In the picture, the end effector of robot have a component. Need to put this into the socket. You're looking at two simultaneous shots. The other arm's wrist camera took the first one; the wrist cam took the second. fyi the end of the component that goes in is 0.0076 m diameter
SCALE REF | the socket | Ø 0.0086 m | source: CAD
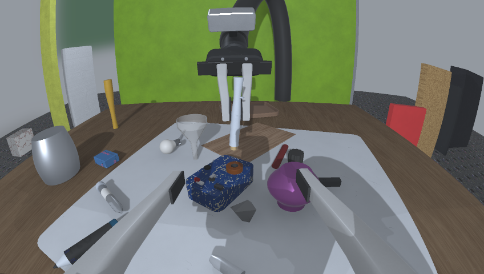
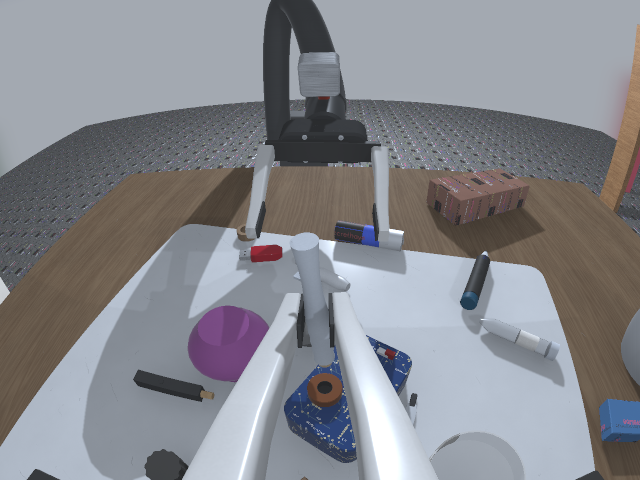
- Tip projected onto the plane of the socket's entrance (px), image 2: (325, 383)
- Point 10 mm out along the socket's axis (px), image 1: (234, 158)
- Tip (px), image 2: (325, 361)
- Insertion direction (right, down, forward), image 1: [0.00, 0.91, 0.40]
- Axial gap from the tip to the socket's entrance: 23 mm
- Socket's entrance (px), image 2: (324, 387)
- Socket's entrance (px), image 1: (234, 165)
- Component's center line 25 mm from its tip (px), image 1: (235, 128)
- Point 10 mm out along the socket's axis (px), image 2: (324, 378)
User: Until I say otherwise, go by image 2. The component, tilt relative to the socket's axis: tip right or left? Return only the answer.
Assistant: Right
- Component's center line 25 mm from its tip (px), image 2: (320, 334)
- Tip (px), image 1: (233, 149)
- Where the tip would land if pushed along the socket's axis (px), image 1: (234, 166)
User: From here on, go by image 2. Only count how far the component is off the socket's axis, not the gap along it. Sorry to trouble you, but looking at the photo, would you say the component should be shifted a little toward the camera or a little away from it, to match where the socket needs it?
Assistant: toward
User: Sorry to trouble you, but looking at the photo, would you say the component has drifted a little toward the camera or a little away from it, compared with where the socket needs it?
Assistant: away
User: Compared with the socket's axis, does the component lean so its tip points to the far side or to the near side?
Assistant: Far side
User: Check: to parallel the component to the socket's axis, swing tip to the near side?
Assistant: Yes
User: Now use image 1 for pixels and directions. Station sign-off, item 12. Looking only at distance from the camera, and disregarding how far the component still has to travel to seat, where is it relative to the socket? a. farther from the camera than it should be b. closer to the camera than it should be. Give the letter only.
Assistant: b
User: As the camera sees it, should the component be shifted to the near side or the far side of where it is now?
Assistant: the far side
